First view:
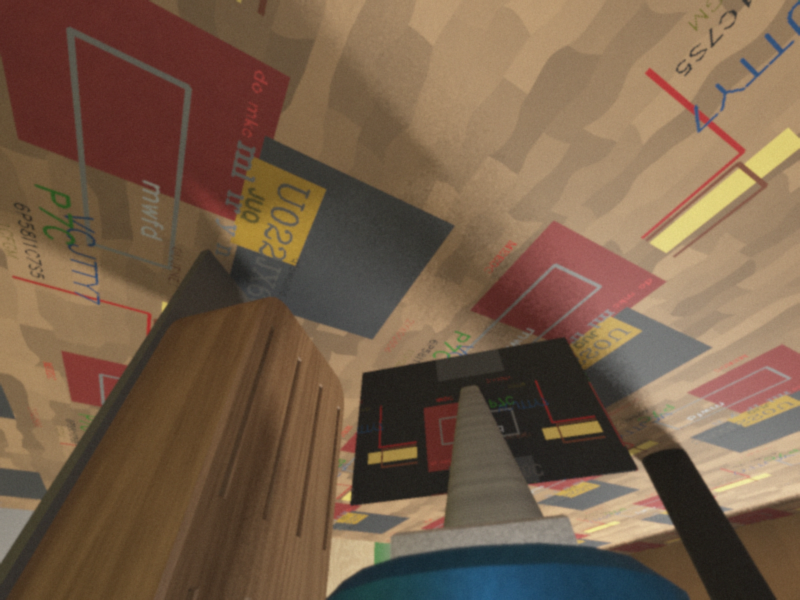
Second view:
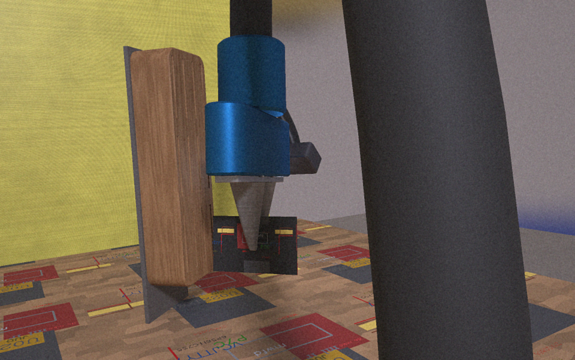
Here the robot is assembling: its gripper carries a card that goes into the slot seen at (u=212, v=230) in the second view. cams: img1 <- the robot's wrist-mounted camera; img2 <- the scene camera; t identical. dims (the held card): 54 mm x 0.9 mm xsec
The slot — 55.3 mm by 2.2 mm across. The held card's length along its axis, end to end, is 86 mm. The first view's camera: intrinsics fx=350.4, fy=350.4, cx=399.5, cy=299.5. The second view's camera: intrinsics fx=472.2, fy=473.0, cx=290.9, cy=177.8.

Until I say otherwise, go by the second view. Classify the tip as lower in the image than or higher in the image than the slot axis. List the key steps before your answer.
Tip at [213, 243], slot at [212, 230]
Gap along the axis ≈ 18.5 mm
Pushed straight in, it lands at [195, 243]
Its miss has a component of 13.0 px toward the bottom of the picture
Scale that way ≈ 0.98 px/mm
Offset = 13.0 / 0.98 = 13.3 mm
Final answer: lower

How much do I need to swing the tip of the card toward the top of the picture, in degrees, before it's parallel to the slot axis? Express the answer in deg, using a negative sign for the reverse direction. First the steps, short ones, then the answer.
Tip at [213, 243]
50 mm back along its center line: [260, 244]
If it were straight, that would be at [261, 243]
The difference has a component of 0.8 px toward the bottom of the picture
At about 1.06 px/mm, that's 0.8 / 1.06 = 0.8 mm
Its tail end leans asin(0.8 / 50) = 1° that way, so its tip points toward the top of the picture
Final answer: -1

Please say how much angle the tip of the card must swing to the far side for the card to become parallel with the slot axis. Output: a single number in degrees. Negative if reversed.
-2

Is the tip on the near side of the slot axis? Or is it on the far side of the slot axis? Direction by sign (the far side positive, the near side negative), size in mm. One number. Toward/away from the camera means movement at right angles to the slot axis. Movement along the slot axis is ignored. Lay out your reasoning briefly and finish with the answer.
The second view: tip at [213, 243], slot at [212, 230]
The first view: tip at [357, 428], slot at [253, 396]
Let g be the gap along the axis, d the offset away from the second view's camera, and s the offset downward in the second view
s ≈ 13.2 mm
In the second view it looks 1.3 mm out along the axis: 0.91 g + 0.42 d - 0.01 s = 1.3
In the first view it looks 19.2 mm across the axis (down is positive): -0.75 d - 0.66 s = 19.2
Solving: g = 18.8 mm, d = -37.2 mm
Final answer: -37.2

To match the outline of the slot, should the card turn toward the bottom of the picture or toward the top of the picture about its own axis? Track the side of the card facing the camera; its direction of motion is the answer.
down

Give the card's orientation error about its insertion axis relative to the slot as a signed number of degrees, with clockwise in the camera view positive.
6°
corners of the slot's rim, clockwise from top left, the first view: [272, 326], [275, 330], [225, 497], [219, 494]
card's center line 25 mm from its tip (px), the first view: [422, 418]
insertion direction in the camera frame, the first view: [-0.96, 0.22, 0.17]
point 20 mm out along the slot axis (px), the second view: [229, 230]
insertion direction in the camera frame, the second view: [-0.96, 0.02, 0.26]
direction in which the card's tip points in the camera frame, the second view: [-0.96, 0.01, 0.29]
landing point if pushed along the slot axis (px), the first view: [312, 436]
